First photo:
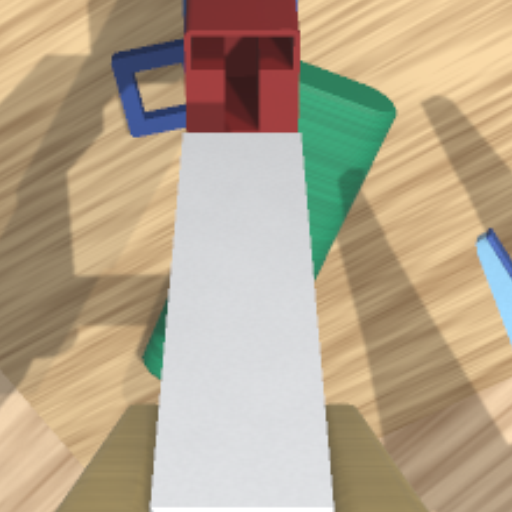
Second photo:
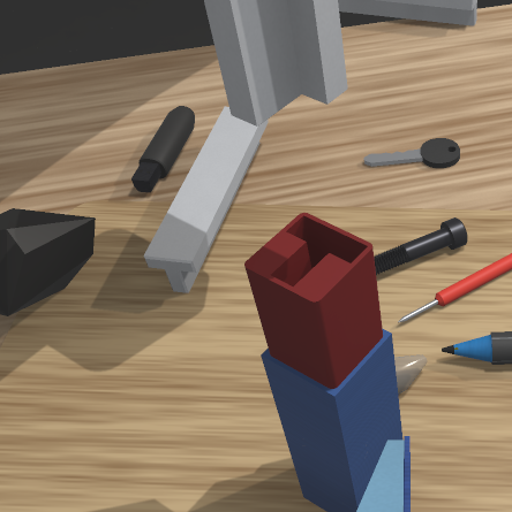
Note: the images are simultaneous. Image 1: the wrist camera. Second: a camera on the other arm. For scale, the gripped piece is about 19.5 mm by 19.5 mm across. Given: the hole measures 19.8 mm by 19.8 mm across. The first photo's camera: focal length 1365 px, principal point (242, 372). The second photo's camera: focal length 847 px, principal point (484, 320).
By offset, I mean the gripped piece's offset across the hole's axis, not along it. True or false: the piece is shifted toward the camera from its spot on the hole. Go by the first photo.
True
